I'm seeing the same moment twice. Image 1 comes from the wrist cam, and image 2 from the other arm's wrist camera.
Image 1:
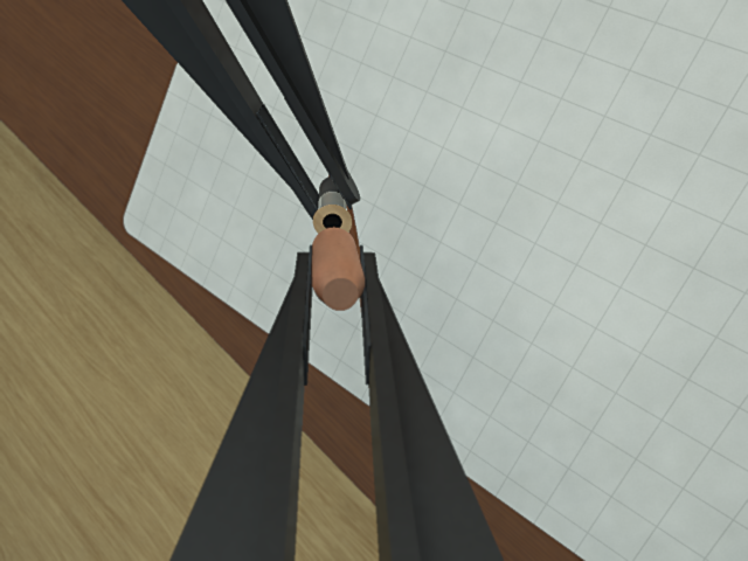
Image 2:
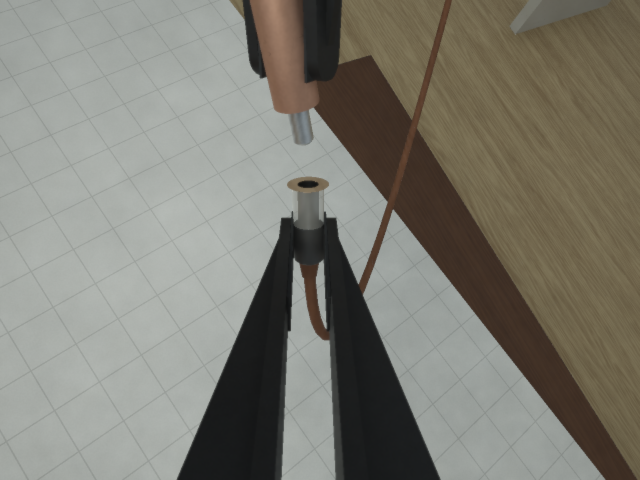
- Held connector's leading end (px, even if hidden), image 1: [332, 237]
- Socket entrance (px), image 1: [332, 222]
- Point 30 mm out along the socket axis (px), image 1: [332, 276]
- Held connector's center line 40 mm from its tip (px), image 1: [339, 287]
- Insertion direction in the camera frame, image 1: [-0.05, -0.55, 0.83]
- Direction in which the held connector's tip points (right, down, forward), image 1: [-0.11, -0.35, 0.93]
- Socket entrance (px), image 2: [308, 184]
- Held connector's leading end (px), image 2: [304, 142]
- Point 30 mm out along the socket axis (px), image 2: [306, 73]
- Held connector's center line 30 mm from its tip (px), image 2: [281, 25]
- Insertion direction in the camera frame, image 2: [0.00, 0.89, 0.47]
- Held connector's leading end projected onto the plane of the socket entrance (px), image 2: [304, 186]
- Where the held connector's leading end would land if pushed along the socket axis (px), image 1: [332, 216]
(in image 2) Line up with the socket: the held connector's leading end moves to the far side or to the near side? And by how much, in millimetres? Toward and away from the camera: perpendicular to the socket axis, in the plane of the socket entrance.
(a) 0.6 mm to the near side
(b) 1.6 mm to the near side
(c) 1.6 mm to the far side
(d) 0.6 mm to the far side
c
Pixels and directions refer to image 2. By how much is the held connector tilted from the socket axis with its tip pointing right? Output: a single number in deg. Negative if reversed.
+9
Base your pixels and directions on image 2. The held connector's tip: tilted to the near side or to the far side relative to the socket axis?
Far side
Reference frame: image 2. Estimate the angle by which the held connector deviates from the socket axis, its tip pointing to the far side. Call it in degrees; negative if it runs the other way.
+10
